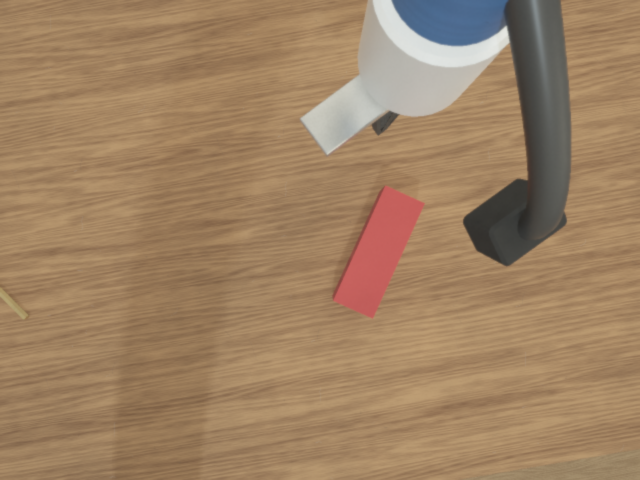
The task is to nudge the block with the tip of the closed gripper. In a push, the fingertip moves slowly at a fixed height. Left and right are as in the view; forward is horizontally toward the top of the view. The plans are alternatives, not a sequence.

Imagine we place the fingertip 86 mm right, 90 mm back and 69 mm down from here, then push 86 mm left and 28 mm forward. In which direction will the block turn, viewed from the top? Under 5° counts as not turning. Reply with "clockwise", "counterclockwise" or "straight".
counterclockwise

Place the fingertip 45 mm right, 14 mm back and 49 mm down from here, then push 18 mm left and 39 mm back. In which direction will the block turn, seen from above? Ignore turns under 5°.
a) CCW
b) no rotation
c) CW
b

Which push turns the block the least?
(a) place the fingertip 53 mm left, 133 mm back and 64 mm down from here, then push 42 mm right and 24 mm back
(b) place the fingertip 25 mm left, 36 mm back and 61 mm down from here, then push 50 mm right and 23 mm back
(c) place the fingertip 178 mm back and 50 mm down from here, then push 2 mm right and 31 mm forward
(c)
